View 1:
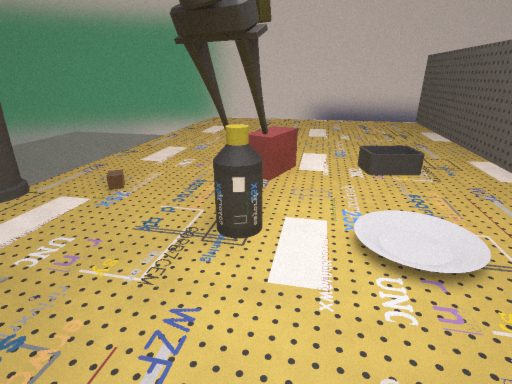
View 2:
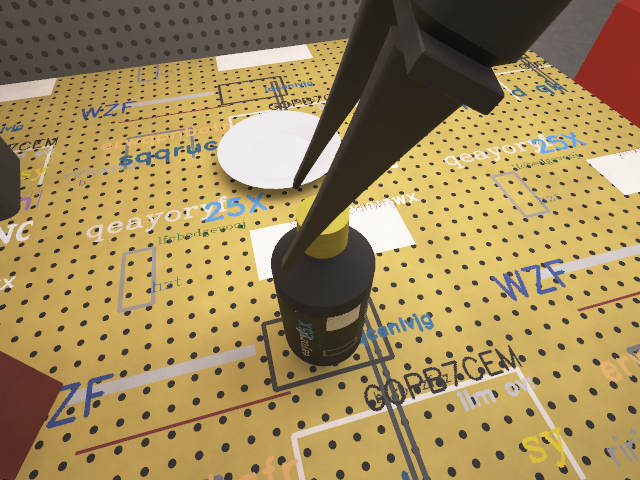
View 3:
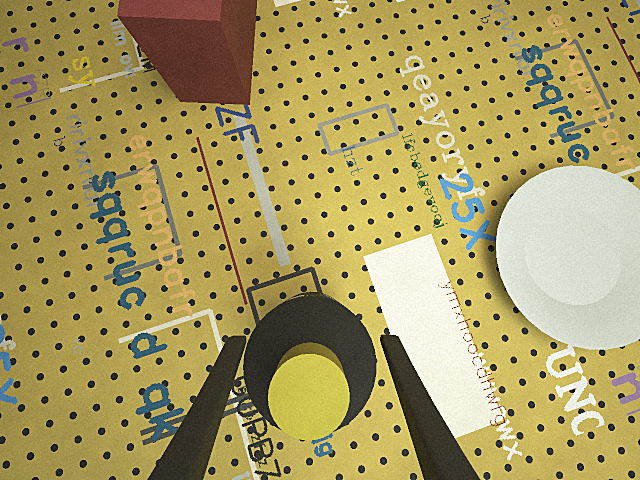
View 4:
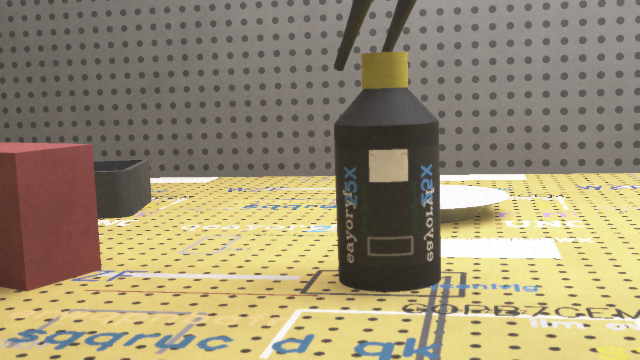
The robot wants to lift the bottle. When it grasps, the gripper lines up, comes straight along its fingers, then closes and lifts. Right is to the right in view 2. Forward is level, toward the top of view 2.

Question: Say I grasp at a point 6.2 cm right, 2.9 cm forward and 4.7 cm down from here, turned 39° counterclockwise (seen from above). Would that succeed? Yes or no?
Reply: No
